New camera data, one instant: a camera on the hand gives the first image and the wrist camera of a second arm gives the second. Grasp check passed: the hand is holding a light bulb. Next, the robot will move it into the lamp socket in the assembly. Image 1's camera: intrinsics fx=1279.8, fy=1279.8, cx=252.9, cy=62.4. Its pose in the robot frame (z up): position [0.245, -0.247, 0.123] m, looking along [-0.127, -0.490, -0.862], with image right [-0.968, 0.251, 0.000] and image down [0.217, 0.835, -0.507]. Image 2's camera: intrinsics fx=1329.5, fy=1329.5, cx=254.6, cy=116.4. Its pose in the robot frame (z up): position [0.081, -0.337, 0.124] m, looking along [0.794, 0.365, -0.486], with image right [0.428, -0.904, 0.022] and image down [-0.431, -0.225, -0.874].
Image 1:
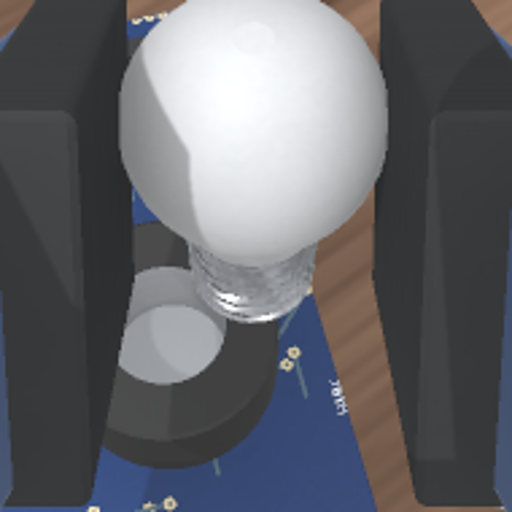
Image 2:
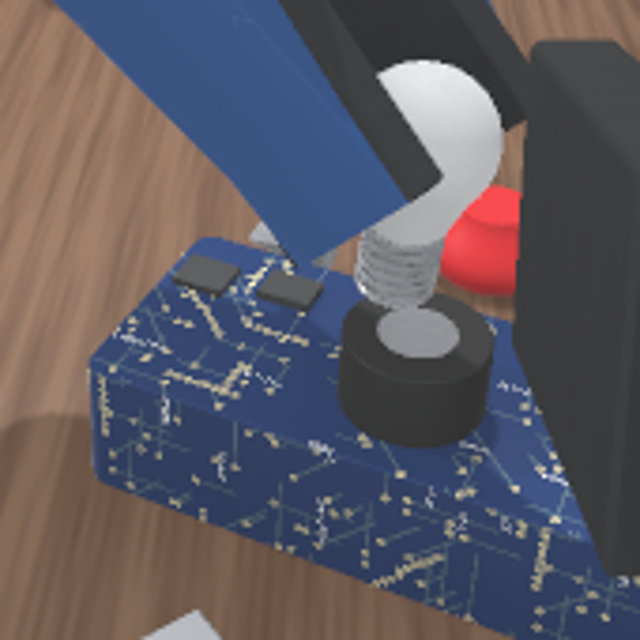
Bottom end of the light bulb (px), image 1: (252, 268)
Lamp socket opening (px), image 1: (165, 323)
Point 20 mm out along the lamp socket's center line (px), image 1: (152, 251)
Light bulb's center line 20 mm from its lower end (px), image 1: (253, 156)
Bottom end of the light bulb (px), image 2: (394, 283)
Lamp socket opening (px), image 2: (417, 332)
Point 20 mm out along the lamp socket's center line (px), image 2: (428, 225)
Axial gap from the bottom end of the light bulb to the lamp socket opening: 14.6 mm
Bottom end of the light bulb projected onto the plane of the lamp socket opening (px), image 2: (387, 362)
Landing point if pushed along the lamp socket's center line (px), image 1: (252, 319)

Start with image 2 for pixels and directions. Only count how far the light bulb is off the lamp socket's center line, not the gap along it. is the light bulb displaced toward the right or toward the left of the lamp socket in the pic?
toward the left

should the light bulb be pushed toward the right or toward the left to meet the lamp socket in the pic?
toward the right

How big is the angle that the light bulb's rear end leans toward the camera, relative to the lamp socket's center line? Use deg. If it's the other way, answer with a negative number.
3.1

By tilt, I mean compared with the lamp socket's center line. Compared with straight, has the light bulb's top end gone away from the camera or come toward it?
Toward

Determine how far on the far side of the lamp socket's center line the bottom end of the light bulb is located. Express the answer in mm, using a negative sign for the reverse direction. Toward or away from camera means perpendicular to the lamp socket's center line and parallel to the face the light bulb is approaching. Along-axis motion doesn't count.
-8.1

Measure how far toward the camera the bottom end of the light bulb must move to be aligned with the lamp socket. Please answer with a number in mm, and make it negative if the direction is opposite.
-8.1

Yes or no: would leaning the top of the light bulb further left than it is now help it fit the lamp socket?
yes

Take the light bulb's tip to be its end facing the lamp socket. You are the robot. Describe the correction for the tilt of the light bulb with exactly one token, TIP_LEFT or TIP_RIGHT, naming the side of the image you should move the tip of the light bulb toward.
TIP_RIGHT
